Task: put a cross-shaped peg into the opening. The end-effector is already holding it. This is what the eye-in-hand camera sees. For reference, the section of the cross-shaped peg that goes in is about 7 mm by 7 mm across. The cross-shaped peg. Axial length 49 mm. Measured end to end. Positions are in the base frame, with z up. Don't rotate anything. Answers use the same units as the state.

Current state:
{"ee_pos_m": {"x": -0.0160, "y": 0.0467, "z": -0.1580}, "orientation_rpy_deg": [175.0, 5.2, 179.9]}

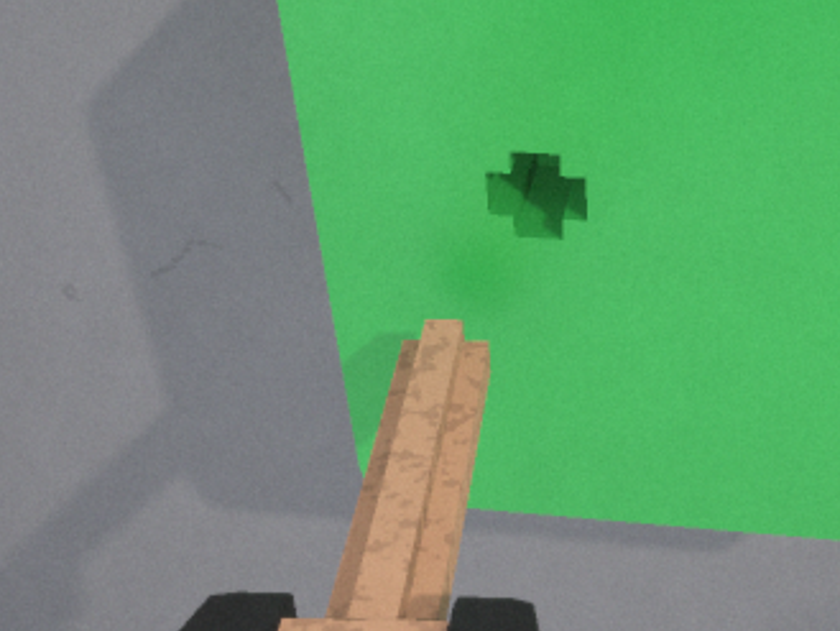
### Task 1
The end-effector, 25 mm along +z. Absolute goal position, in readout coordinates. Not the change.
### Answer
{"x": -0.0160, "y": 0.0467, "z": -0.1330}
